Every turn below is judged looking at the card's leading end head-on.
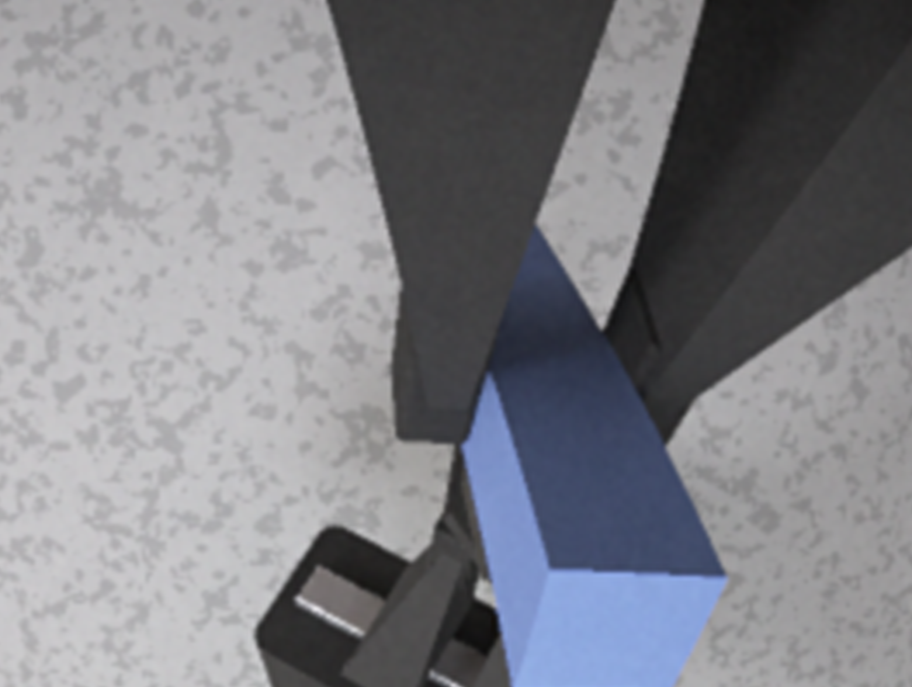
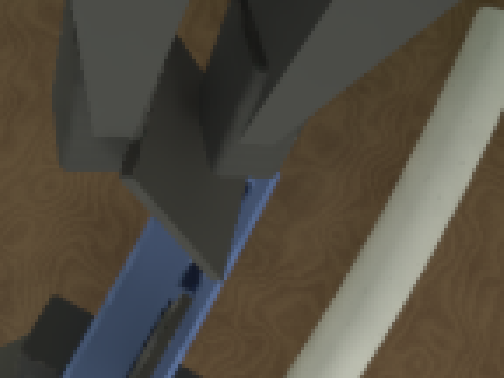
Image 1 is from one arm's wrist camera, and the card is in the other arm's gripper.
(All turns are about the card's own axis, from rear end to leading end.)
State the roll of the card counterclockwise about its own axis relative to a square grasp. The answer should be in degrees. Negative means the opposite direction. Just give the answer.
+24

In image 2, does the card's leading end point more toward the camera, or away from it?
Away

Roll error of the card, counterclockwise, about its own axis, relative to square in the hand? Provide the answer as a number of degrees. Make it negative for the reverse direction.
+24
